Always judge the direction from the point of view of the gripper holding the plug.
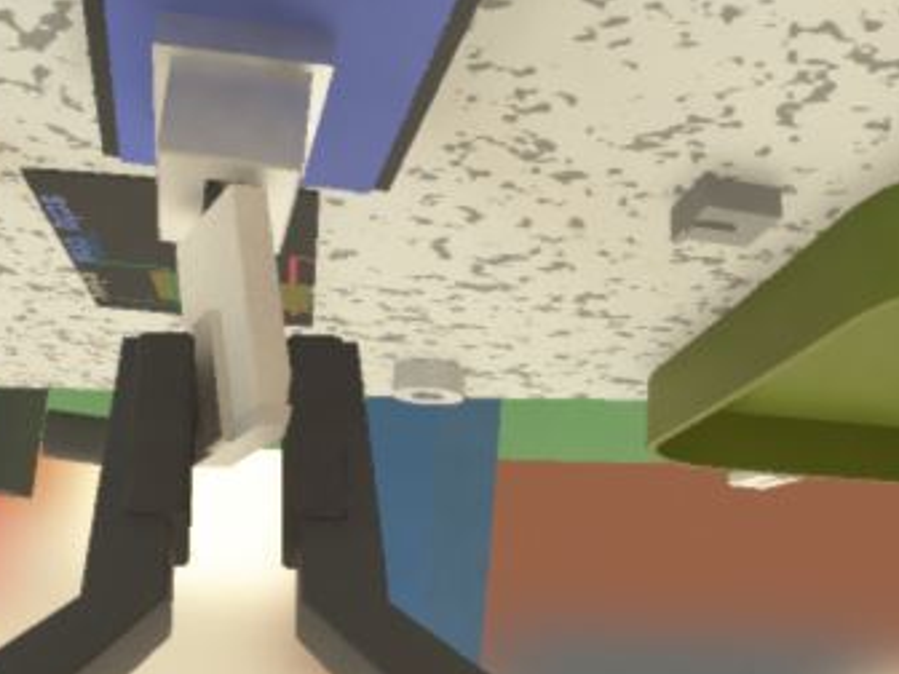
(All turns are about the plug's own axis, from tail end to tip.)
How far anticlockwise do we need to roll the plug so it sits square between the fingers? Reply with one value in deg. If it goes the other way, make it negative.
24
